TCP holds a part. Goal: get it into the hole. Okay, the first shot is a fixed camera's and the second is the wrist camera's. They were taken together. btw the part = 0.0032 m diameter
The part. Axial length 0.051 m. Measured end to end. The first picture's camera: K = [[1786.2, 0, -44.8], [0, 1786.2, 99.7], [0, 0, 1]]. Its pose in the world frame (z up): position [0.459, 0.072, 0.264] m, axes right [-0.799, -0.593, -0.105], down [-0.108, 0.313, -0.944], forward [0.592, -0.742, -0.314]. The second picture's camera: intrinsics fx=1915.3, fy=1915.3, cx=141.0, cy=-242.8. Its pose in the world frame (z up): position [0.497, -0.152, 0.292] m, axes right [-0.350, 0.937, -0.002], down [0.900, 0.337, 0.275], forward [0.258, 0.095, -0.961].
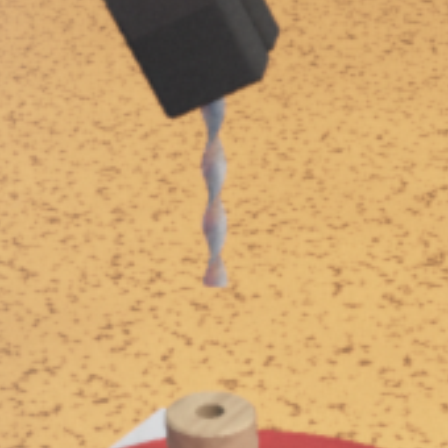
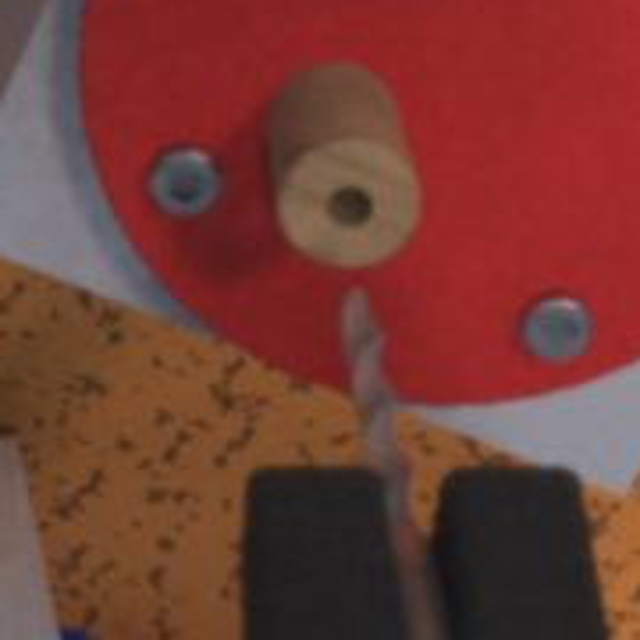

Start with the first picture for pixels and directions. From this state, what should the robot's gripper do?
Tilt the part's tail end 3° left, pivoting on its leading end. Move the part 1.7 mm left and 1.0 mm closer to the camera. Then guide it straight in.

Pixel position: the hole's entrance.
(209, 411)

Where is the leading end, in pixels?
(215, 285)

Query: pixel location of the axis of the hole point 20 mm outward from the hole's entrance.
(200, 270)

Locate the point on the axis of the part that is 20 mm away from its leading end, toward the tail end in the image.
(213, 137)

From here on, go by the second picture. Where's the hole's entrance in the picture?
(349, 207)

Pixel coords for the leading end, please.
(357, 306)

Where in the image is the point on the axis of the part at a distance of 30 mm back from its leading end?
(408, 567)

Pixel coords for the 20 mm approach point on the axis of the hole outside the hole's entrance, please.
(377, 344)

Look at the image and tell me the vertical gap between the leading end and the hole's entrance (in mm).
17.5 mm

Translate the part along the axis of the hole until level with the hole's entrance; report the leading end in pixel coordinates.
(335, 190)

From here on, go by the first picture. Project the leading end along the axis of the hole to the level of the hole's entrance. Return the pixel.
(223, 407)
